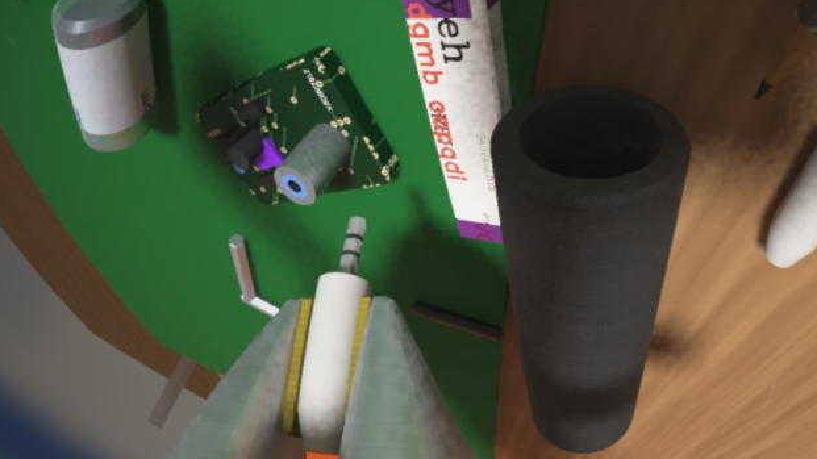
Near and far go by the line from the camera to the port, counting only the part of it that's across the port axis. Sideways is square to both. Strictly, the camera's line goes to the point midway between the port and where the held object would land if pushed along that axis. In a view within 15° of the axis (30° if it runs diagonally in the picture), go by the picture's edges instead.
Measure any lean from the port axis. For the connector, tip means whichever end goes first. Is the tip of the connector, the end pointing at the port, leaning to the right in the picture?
No

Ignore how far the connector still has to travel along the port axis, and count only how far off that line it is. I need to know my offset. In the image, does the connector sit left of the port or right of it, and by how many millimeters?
Right of it, 15 mm
